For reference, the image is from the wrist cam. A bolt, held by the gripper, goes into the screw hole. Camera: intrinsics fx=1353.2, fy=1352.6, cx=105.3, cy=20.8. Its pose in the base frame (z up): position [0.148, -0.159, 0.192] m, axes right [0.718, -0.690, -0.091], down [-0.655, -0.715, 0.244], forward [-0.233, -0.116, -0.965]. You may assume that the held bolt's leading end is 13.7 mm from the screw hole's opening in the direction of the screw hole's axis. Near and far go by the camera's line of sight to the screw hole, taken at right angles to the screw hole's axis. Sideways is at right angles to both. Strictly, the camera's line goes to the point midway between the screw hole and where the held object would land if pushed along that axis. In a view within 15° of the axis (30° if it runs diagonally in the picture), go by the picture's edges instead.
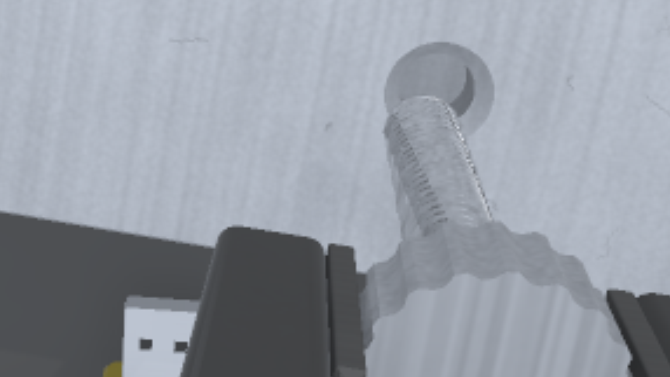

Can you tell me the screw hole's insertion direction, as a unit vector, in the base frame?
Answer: [0.00, 0.00, -1.00]
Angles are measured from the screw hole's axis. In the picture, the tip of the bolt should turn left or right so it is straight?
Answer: left
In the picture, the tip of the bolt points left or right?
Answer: right
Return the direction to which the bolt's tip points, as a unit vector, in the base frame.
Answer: [0.06, 0.01, -1.00]
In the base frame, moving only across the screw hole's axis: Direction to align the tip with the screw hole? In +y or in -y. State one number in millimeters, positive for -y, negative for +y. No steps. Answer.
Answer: 2.8
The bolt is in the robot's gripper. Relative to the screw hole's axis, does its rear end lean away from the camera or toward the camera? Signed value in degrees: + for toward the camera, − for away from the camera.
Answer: -1
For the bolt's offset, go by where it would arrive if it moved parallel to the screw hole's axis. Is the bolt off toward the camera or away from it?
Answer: toward
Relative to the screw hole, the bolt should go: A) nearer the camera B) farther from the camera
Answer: B
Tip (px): (422, 129)
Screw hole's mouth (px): (439, 94)
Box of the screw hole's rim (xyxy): [400, 58, 477, 130]
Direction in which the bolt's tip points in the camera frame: [0.13, -0.29, 0.95]
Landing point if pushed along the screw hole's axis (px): (405, 90)
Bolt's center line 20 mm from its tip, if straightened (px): (452, 201)
